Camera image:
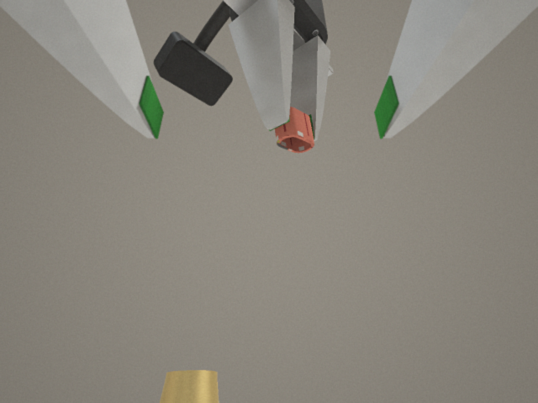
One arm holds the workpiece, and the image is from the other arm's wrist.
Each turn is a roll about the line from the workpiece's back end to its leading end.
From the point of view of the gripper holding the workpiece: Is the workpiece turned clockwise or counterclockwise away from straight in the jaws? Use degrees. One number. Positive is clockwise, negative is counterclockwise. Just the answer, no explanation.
7

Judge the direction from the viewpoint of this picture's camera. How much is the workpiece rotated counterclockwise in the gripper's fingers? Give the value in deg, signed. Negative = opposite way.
7

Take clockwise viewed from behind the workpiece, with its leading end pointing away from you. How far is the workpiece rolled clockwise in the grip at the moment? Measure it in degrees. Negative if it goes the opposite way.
7
